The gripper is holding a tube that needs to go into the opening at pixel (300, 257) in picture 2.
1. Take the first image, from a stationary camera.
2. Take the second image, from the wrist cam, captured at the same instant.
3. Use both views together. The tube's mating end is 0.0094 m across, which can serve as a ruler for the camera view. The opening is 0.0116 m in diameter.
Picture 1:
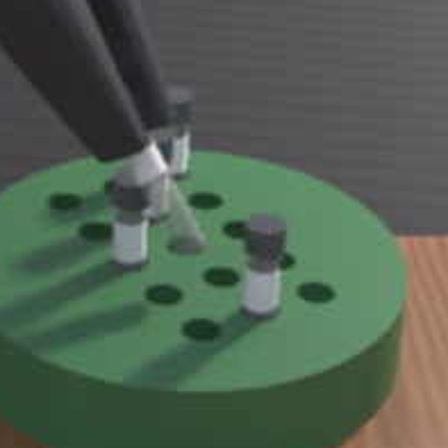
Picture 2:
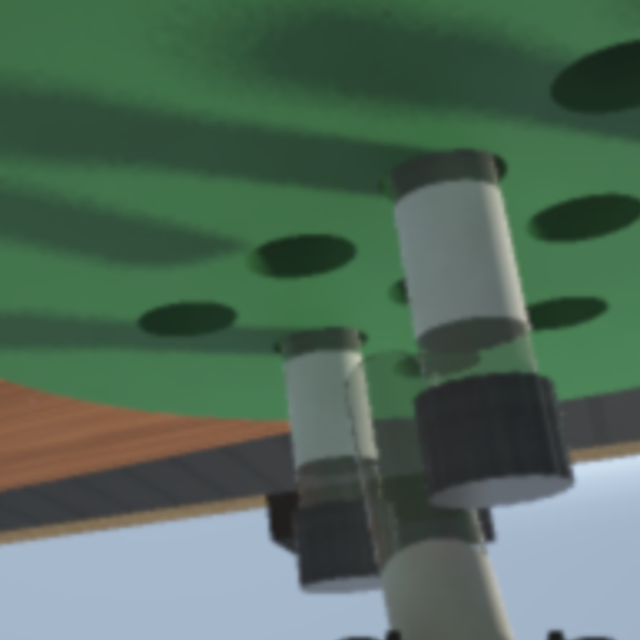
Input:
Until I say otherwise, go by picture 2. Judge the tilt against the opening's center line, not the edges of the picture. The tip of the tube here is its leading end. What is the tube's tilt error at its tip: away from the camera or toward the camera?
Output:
The tip is off by 32° away from the camera.
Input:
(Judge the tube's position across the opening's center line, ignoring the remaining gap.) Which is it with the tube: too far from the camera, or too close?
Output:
Too far from the camera, 6.2 mm.
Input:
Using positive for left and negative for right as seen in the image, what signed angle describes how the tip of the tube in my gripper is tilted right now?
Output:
2°
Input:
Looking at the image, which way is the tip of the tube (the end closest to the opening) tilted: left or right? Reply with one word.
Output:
left
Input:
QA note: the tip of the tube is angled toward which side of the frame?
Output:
Left
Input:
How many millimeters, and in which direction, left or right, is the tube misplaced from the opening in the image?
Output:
7.1 mm, right
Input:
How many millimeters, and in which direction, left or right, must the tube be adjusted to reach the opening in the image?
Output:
7.1 mm, left
